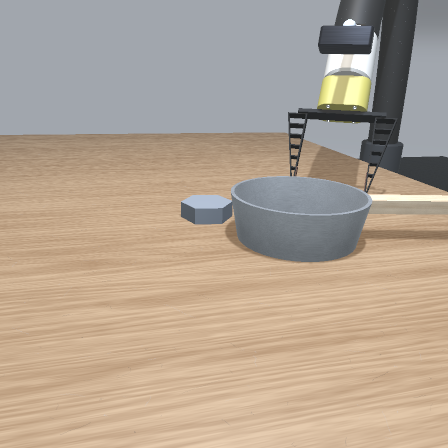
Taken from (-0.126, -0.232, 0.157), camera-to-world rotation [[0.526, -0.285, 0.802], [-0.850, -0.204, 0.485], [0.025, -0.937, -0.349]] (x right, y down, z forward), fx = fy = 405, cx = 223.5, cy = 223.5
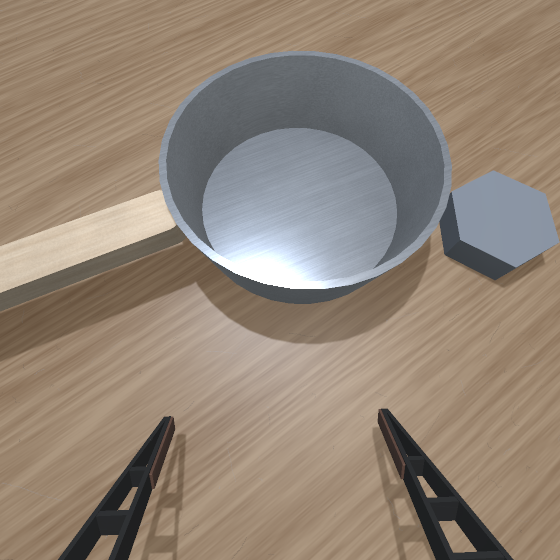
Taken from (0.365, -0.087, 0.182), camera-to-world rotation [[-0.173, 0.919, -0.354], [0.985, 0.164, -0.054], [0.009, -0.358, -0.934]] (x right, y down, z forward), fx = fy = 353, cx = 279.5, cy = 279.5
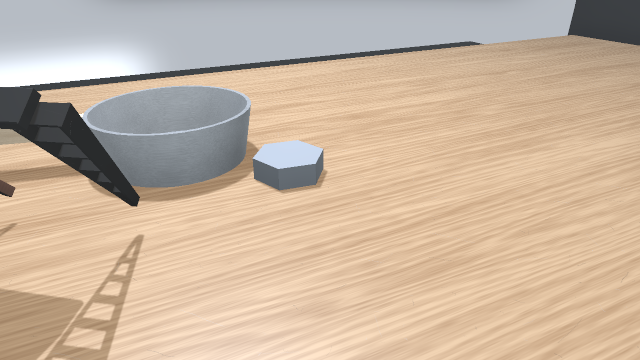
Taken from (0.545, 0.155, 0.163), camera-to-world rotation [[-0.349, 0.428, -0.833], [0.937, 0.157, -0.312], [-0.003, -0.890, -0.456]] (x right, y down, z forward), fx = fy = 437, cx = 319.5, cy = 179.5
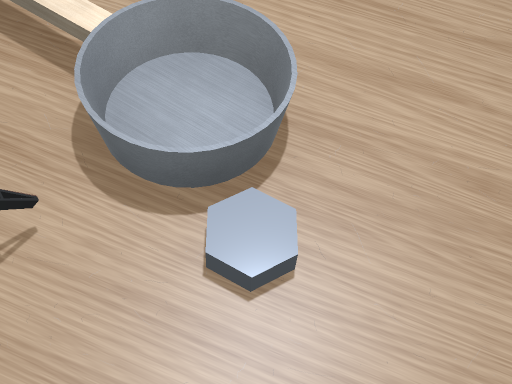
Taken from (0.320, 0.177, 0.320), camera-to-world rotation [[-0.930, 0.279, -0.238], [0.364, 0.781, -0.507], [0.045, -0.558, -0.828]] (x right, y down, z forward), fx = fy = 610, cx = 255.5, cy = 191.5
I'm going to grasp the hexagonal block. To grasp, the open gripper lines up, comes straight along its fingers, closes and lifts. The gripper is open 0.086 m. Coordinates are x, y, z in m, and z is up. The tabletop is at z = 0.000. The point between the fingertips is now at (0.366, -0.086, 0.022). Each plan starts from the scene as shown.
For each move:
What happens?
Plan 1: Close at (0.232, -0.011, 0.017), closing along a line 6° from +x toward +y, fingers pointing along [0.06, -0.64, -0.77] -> It slips out as the fingers close.
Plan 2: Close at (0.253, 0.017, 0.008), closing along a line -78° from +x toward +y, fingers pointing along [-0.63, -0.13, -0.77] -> It's held firmly, and lifts cleanly.
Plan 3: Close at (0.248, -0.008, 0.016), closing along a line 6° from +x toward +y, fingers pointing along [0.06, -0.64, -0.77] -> It slips out of the fingers as they lift.
